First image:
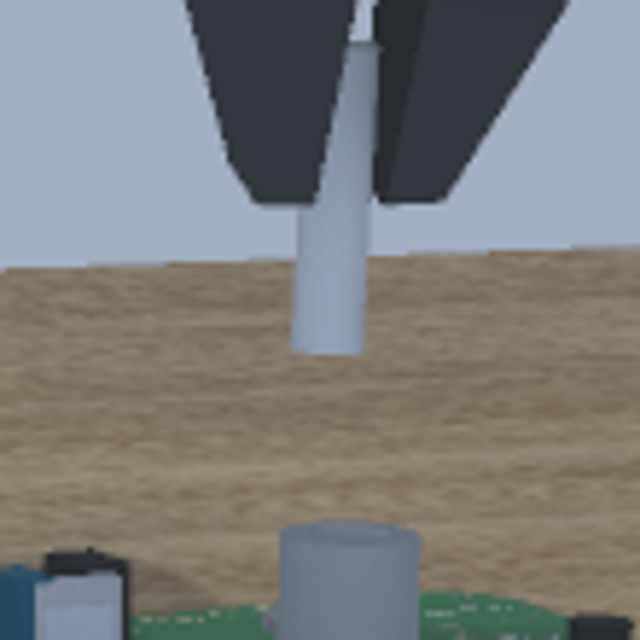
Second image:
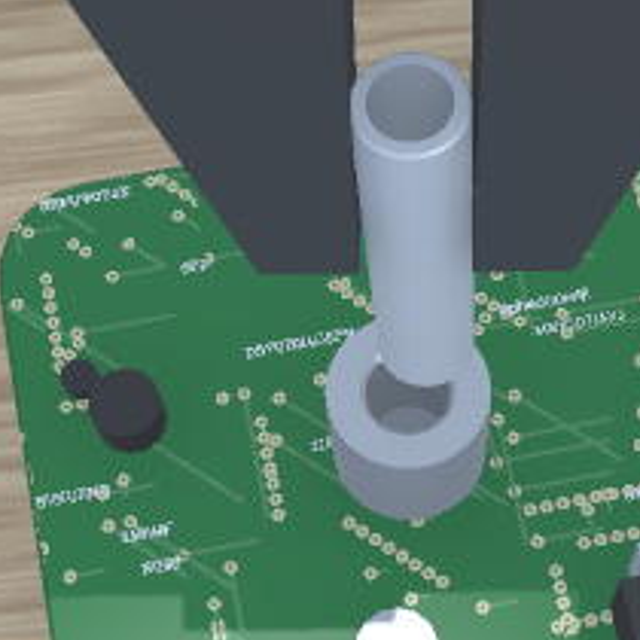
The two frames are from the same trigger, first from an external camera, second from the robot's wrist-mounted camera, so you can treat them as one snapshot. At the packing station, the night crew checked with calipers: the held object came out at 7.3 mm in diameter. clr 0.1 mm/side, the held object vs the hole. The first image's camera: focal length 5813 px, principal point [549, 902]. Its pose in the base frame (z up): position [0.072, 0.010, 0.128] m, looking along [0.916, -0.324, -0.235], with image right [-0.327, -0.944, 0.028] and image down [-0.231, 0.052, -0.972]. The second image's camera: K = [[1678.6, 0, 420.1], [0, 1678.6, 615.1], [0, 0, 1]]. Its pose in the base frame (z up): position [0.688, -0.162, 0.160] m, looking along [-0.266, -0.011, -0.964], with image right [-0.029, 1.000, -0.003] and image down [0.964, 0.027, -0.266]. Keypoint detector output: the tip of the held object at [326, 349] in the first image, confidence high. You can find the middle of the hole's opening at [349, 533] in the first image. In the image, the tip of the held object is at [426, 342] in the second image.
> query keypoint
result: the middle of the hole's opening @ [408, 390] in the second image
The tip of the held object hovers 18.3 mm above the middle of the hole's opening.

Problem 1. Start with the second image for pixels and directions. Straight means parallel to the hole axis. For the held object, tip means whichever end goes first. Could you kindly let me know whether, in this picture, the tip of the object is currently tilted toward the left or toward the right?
The tip is tilted toward the right.
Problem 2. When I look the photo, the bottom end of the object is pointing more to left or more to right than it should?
right
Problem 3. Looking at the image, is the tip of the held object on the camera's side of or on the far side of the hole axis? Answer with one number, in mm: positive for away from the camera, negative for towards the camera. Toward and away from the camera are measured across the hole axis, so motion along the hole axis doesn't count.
-3.9
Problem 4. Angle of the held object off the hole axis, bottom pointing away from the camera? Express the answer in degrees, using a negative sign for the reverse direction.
-2
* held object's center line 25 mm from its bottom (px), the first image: [340, 103]
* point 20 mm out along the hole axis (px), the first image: [353, 338]
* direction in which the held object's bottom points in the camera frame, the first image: [-0.07, 0.97, 0.25]
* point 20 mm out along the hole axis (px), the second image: [405, 285]
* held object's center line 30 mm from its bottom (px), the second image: [410, 113]
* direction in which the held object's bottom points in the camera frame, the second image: [0.03, 0.29, 0.96]
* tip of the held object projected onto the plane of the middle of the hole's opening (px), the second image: [426, 432]
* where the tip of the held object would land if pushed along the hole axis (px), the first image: [323, 527]
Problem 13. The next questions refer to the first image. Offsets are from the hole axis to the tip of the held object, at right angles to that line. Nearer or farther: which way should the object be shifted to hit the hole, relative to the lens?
Nearer
